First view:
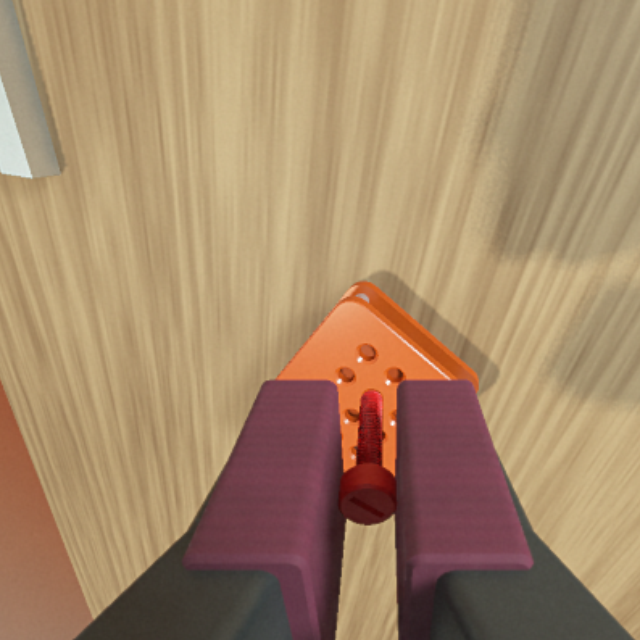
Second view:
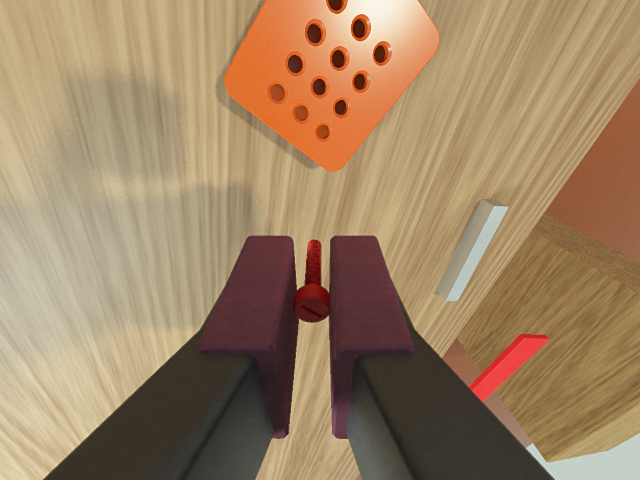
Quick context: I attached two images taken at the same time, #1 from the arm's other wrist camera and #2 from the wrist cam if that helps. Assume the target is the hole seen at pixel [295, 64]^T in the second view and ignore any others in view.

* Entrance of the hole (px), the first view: x=398, y=418
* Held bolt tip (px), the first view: x=371, y=399
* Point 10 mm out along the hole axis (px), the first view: x=393, y=437
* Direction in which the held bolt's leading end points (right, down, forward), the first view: [0.00, -0.54, 0.84]
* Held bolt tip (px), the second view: x=314, y=244
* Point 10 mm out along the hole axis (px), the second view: x=298, y=63
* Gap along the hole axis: 52 mm
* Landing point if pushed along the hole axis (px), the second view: x=295, y=180
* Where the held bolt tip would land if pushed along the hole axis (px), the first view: x=409, y=296
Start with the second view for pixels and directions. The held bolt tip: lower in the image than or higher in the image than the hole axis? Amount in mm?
Lower, 43 mm
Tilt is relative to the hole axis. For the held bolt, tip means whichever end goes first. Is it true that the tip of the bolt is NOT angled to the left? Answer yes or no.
yes
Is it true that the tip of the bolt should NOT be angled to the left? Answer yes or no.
no
